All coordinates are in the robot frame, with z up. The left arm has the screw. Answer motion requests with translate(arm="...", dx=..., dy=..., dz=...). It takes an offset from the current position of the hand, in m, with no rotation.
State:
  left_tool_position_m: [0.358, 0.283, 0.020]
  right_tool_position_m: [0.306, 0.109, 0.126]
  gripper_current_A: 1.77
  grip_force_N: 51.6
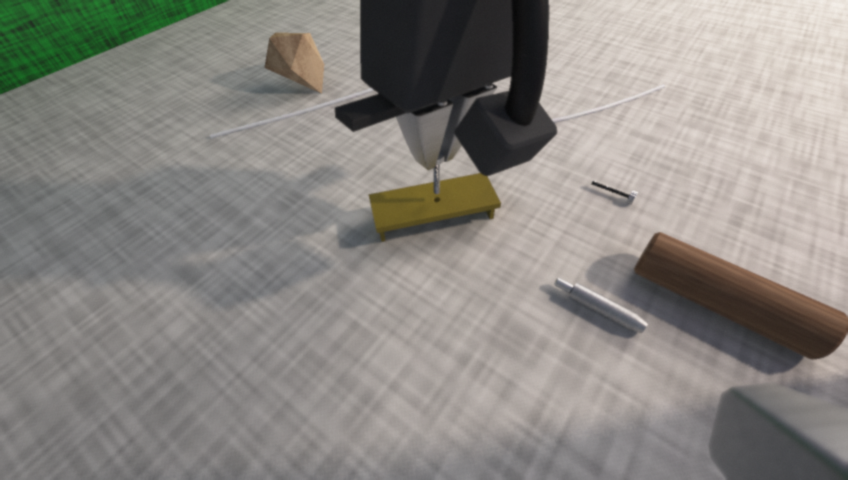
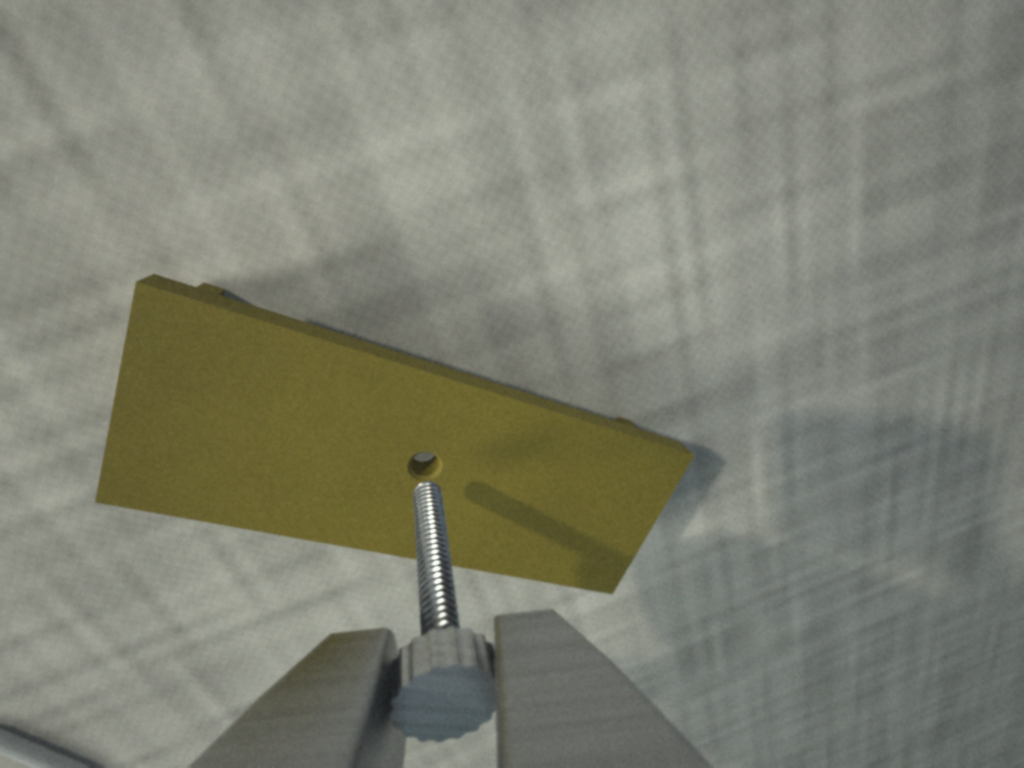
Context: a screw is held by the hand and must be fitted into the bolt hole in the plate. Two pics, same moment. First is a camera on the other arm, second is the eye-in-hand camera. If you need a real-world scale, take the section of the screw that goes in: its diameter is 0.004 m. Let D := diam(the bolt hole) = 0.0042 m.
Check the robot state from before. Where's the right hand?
[0.306, 0.109, 0.126]

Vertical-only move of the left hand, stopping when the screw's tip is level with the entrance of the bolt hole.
translate(arm="left", dx=0.000, dy=0.000, dz=-0.007)
